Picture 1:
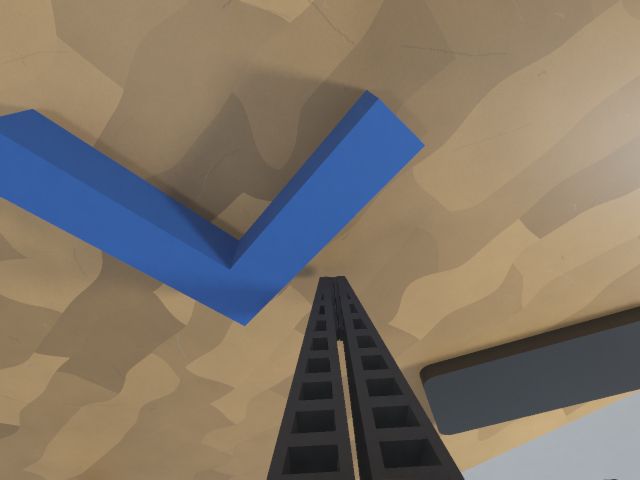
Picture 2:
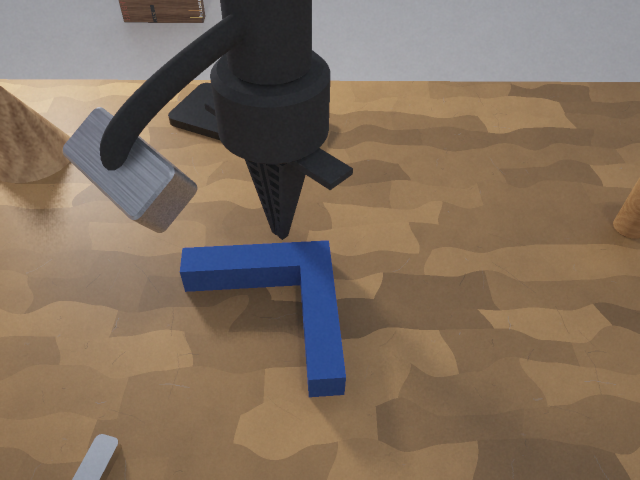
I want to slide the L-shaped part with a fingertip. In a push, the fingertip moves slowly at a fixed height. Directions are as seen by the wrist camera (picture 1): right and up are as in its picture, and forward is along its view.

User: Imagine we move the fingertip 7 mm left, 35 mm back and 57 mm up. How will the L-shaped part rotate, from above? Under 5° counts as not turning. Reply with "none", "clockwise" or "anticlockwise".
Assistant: anticlockwise
